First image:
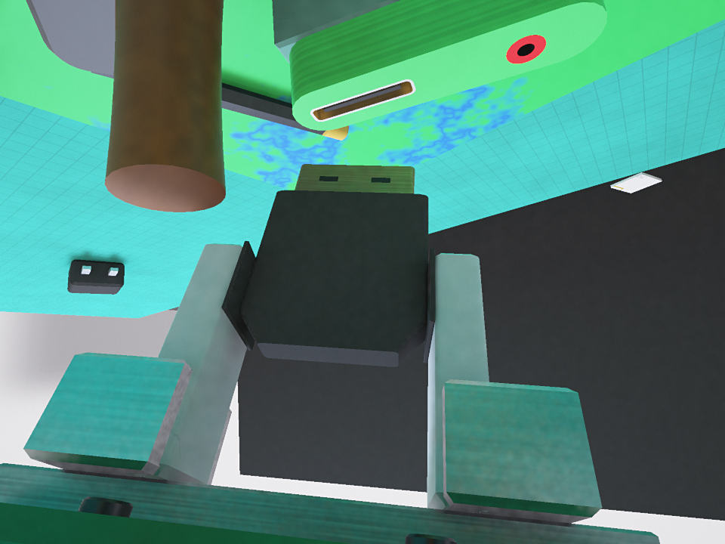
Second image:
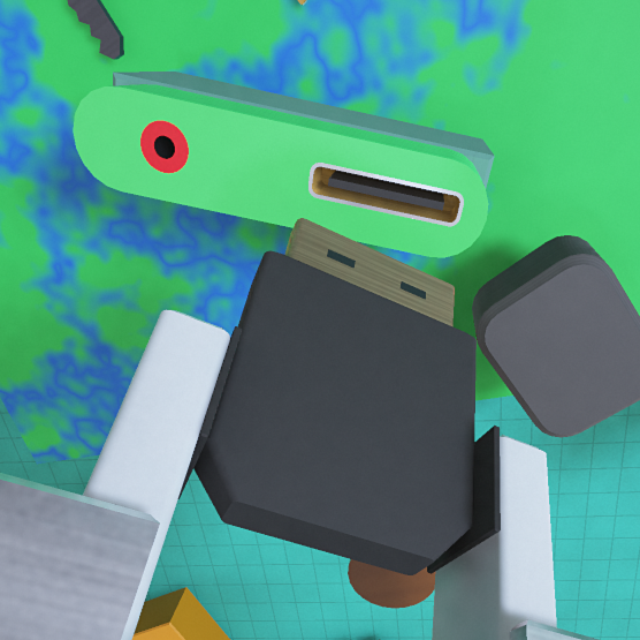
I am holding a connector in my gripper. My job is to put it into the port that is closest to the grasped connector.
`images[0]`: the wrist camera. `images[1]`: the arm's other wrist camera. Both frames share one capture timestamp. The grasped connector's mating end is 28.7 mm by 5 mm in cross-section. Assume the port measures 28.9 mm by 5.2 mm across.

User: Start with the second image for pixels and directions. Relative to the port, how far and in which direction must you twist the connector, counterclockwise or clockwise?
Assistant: Twist it 17° counterclockwise.
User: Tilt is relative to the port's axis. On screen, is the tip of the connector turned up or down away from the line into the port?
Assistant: up
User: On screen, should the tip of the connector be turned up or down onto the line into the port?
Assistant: down
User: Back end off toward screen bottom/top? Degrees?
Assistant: Toward screen bottom, 25°
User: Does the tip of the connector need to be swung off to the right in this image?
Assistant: No.
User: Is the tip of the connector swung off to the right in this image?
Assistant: Yes.
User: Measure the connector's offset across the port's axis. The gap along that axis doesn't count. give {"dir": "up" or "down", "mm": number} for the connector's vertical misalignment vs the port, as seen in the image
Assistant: {"dir": "down", "mm": 7}
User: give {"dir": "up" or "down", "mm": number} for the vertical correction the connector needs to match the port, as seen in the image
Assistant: {"dir": "up", "mm": 7}
